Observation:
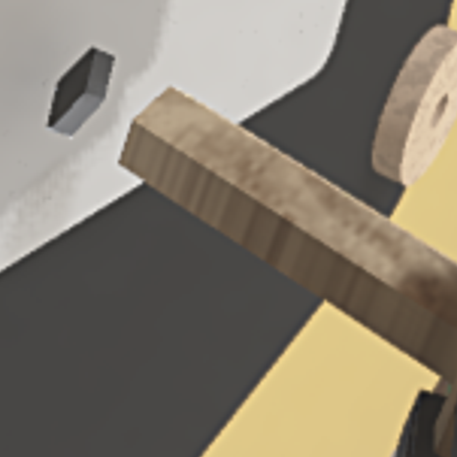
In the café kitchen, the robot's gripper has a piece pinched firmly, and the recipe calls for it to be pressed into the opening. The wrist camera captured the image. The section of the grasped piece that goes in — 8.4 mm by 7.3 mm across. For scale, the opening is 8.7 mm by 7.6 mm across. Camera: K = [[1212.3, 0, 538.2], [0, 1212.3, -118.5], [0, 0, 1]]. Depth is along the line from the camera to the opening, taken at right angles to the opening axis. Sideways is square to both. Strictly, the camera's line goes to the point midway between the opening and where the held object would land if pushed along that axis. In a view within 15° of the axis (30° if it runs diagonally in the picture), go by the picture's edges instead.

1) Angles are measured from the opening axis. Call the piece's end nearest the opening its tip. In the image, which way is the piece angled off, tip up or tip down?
Tip up
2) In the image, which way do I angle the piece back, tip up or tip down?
Tip down
